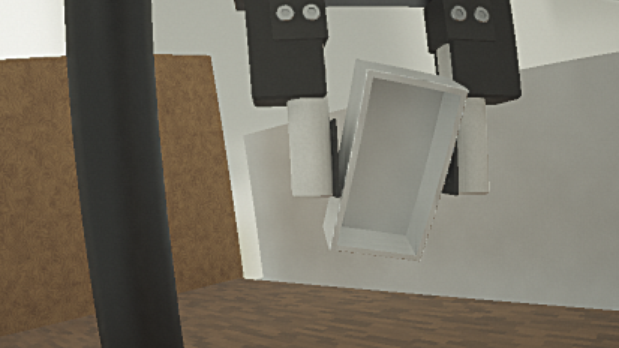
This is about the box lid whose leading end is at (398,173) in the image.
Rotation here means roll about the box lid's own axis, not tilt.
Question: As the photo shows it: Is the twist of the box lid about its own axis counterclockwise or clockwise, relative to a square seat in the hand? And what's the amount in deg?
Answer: 11° clockwise
